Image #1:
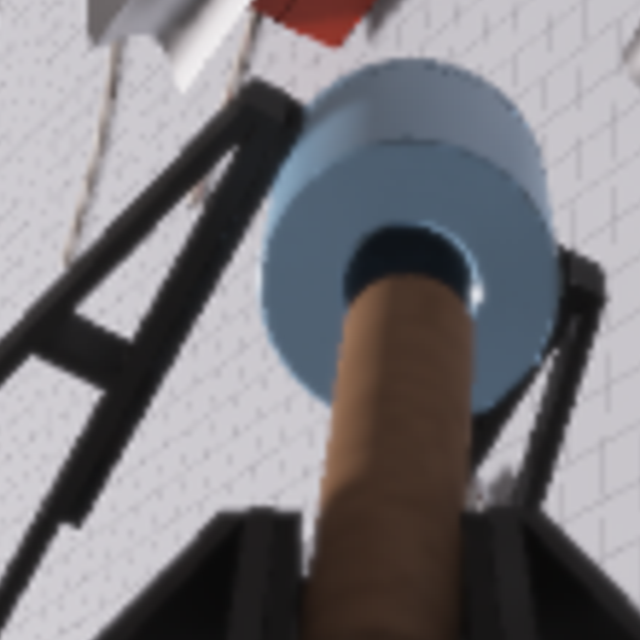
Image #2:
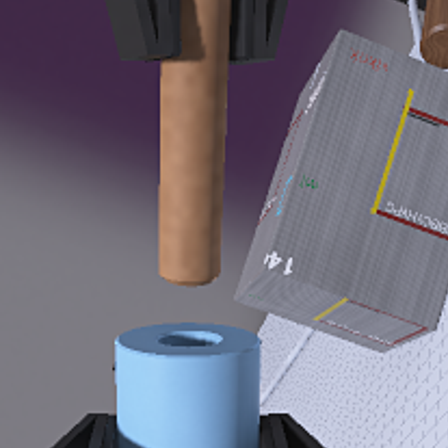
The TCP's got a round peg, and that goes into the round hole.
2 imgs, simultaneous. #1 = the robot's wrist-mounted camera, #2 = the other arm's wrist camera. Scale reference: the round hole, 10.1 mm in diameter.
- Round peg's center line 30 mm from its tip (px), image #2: (194, 77)
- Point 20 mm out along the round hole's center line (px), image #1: (406, 377)
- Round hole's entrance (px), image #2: (188, 338)
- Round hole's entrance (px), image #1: (408, 289)
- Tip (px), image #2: (189, 279)
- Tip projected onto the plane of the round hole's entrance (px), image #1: (410, 289)
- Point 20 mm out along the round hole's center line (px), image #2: (188, 212)
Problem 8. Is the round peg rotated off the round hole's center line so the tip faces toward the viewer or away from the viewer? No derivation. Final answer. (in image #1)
Toward
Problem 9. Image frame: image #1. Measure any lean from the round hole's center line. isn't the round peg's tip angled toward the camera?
yes
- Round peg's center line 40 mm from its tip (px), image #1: (382, 609)
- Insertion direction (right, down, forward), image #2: [0.00, 0.94, 0.34]
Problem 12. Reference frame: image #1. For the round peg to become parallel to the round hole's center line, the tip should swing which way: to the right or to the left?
Left
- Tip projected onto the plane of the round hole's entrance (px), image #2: (189, 338)
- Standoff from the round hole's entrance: 9.6 mm
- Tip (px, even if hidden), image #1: (409, 329)
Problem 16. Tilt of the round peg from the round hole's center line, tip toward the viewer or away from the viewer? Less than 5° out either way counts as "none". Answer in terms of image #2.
Away
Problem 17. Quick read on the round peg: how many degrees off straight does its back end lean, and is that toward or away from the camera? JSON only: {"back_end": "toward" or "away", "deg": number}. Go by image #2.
{"back_end": "toward", "deg": 7}
